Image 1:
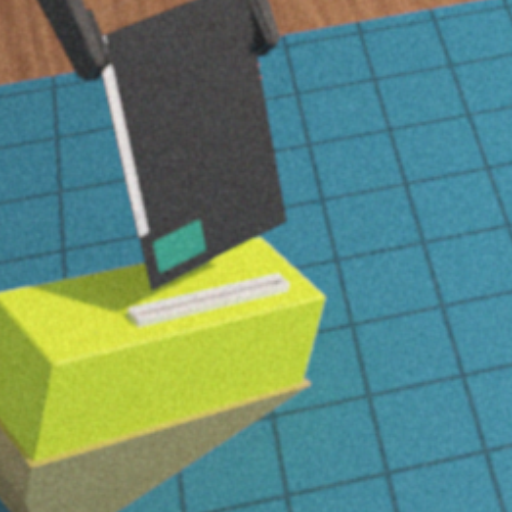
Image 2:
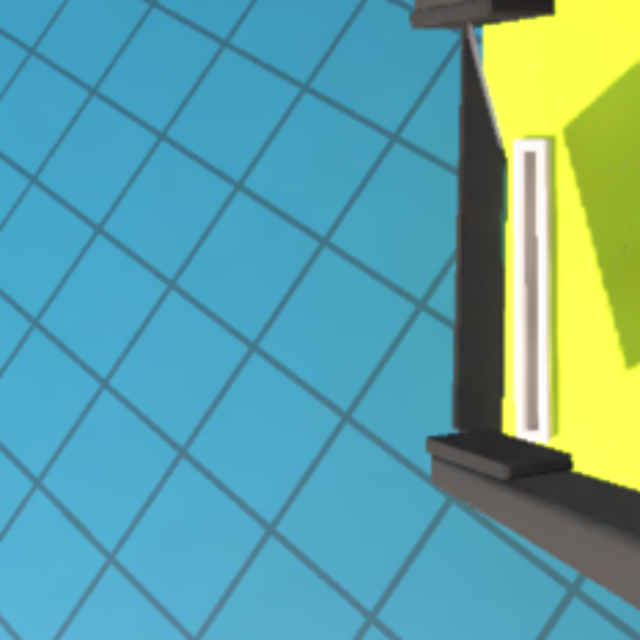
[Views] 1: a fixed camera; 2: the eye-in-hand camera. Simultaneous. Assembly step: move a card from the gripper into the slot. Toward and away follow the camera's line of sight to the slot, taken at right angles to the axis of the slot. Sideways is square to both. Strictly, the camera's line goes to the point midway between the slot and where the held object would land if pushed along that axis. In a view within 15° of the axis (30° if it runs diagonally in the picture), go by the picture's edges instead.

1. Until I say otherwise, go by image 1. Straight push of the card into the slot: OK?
No. Tilt the card's back end 22° right, pivoting on its tip. Then slide it straight in.
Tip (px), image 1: x=221, y=255
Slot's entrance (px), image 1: x=211, y=295
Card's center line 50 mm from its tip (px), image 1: x=193, y=115
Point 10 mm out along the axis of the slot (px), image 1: x=217, y=270
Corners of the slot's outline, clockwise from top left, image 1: x=136, y=310, x=277, y=277, x=281, y=281, x=140, y=315
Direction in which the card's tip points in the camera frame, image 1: [0.11, 0.91, 0.40]
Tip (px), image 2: x=503, y=300
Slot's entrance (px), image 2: x=530, y=290
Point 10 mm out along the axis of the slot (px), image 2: x=513, y=296
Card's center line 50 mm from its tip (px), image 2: x=482, y=258
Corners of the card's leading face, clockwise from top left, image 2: x=503, y=167, x=508, y=167, x=504, y=440, x=499, y=439
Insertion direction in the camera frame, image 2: [0.56, -0.02, 0.83]
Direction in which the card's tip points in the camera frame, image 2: [0.31, 0.24, 0.92]
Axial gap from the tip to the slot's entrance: 16 mm
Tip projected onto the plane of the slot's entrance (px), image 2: x=530, y=291
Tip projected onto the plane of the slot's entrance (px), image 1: x=211, y=295
